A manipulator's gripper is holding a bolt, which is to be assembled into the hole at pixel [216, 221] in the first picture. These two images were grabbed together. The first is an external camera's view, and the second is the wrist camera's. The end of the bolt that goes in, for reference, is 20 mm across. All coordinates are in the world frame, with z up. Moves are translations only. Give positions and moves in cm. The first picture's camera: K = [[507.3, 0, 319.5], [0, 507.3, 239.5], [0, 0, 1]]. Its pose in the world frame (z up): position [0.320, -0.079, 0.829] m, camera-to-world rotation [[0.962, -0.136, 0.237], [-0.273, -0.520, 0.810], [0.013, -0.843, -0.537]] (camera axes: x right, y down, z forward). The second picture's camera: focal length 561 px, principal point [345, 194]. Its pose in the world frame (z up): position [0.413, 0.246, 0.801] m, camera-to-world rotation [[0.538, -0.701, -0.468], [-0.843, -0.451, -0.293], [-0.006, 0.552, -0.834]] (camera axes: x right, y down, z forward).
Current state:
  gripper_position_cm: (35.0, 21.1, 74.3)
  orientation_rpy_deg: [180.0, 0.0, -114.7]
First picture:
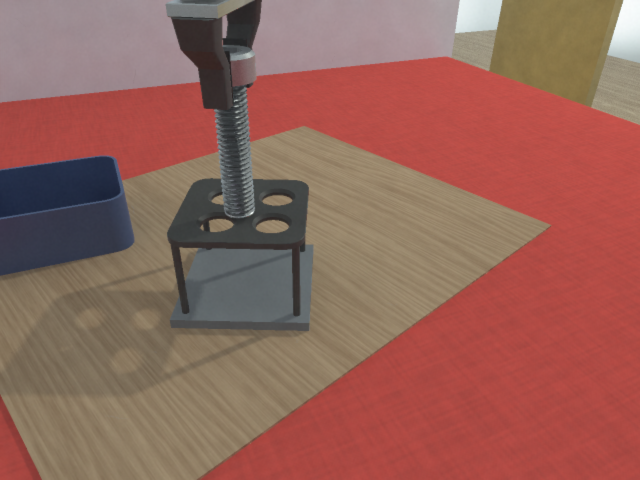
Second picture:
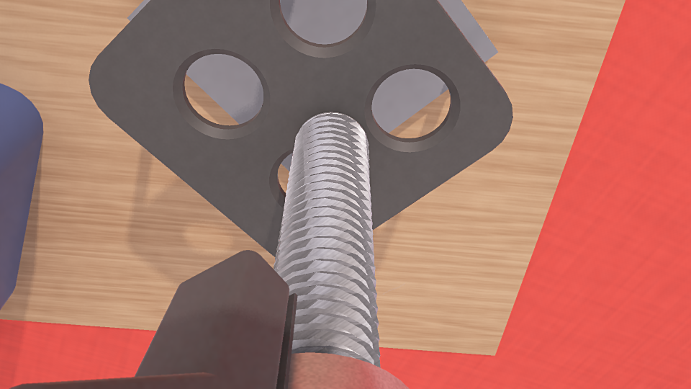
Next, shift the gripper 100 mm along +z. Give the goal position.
(35.0, 21.1, 84.3)
